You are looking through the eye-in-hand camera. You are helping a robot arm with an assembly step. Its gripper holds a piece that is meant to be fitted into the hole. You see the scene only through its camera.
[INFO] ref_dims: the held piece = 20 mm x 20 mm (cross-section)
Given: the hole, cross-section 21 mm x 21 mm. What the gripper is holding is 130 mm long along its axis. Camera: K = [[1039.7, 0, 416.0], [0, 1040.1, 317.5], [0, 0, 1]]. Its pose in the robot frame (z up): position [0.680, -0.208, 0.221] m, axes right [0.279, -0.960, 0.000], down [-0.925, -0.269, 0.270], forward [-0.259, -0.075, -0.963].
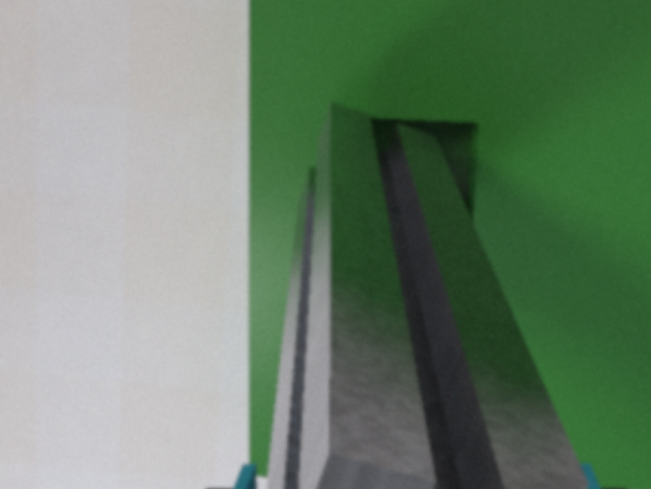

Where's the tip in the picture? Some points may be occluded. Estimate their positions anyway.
(365, 169)
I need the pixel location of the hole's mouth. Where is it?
(420, 175)
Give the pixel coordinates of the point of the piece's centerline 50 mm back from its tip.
(376, 254)
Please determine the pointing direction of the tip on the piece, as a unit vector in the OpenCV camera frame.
[-0.08, -0.37, 0.93]
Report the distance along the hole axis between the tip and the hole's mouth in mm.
Unclear when looking along the axis: about 0 to 16 mm. A side view would help.
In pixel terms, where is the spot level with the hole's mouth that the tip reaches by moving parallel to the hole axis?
(366, 166)
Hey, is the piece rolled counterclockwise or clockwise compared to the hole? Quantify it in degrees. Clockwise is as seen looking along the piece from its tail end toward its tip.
Clockwise, 16.6 degrees
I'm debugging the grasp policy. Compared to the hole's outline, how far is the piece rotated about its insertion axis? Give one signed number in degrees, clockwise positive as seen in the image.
16.6°
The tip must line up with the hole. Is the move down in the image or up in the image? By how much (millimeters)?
Down, 1.8 mm
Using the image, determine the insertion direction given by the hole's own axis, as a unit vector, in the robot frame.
[0.00, 0.00, -1.00]
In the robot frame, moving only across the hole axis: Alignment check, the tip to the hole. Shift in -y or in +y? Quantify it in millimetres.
-y, 10.3 mm
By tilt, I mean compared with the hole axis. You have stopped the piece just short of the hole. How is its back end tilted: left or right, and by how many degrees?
Right, 4.3°
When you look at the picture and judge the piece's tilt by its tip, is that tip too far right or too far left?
The tip is too far left.
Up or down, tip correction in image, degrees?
Down 6.1°
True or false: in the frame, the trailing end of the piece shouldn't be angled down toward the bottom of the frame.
True
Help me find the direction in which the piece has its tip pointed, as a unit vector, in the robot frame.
[0.08, 0.10, -0.99]
